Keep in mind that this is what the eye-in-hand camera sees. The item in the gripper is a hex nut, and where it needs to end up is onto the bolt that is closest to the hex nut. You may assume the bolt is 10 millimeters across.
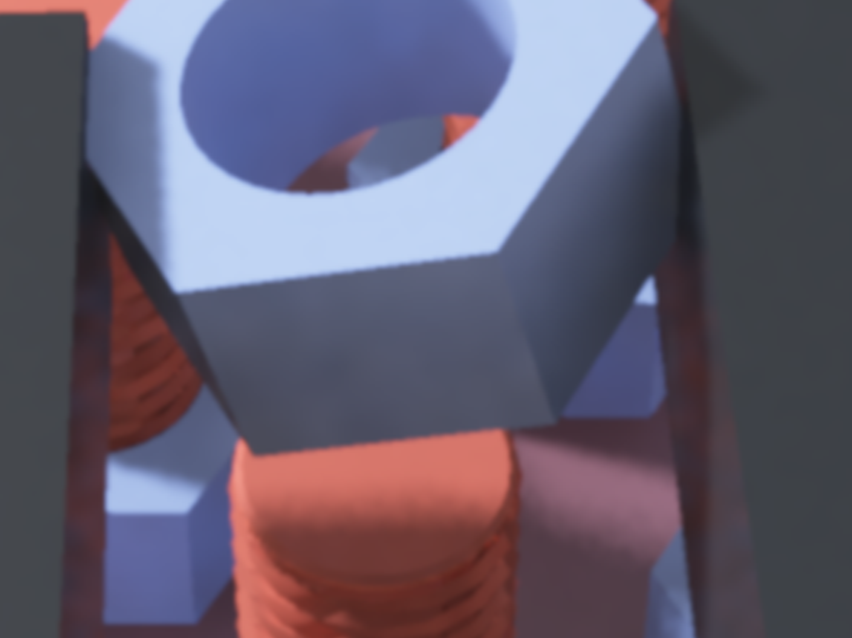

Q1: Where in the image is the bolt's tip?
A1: [375, 464]

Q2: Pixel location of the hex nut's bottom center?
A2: [413, 240]

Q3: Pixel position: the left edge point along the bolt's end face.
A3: [233, 464]

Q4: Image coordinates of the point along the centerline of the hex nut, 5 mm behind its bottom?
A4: [375, 137]

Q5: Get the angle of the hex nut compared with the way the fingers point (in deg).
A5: 89

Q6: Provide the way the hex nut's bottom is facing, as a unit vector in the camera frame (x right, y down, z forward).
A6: [0.25, 0.63, 0.73]

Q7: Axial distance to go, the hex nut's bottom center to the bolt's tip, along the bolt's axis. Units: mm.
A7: 11.0 mm

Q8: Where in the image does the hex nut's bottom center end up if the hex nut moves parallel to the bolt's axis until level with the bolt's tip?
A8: [412, 452]

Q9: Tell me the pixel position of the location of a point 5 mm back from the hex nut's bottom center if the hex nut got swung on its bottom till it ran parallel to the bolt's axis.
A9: [413, 131]

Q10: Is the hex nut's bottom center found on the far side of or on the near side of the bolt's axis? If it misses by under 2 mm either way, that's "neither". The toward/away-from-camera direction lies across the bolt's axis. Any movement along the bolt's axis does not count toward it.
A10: neither

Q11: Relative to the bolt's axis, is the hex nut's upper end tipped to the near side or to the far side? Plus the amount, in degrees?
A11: 1° to the near side

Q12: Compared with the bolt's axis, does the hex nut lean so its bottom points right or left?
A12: right

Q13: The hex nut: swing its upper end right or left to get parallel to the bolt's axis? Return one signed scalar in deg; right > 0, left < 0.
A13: 14
